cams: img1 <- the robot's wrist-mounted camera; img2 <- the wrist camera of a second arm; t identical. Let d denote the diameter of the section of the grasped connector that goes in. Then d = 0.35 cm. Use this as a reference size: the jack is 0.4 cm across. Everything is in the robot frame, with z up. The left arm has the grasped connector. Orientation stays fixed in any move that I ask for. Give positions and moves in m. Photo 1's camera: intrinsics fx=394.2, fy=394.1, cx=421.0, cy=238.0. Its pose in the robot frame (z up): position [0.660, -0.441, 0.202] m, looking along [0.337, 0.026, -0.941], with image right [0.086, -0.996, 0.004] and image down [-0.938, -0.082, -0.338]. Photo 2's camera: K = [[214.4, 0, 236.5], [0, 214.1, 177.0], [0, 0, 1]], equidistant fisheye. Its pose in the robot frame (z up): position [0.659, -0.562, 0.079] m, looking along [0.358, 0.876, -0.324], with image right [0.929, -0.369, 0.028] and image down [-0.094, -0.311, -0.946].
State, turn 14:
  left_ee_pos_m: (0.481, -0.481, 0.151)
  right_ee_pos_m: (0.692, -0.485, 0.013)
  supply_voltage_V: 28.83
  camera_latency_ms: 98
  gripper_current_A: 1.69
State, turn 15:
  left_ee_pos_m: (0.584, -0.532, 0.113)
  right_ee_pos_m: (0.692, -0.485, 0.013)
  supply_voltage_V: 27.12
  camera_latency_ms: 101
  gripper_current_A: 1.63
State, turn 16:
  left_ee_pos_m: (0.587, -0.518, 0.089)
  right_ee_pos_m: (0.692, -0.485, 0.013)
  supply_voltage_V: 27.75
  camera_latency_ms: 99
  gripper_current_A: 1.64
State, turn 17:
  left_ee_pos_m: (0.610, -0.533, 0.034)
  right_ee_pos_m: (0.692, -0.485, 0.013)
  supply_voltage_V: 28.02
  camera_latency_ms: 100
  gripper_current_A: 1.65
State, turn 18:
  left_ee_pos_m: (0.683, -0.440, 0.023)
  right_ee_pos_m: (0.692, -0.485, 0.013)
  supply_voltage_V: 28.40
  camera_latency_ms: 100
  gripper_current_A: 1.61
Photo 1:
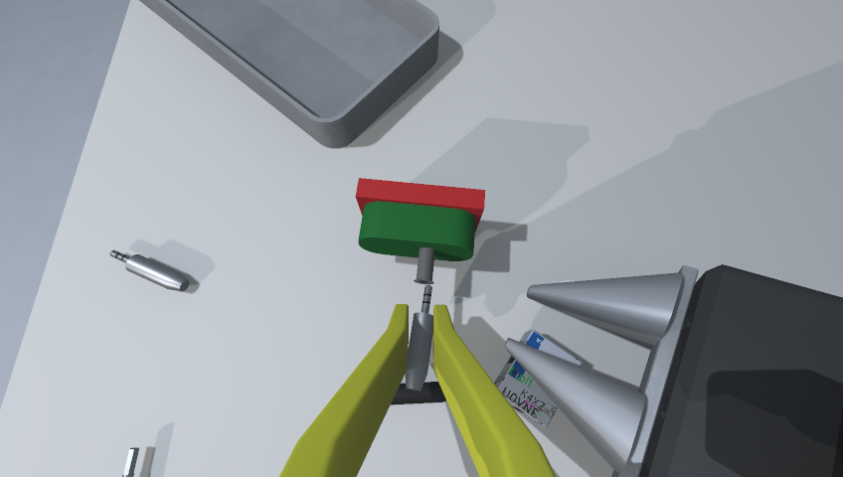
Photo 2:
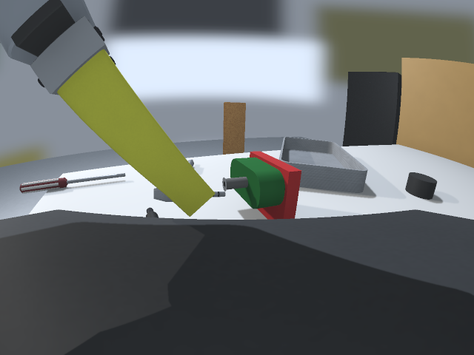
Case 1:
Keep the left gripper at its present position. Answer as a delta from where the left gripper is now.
(0.000, 0.000, 0.000)
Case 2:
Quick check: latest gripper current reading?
1.61 A
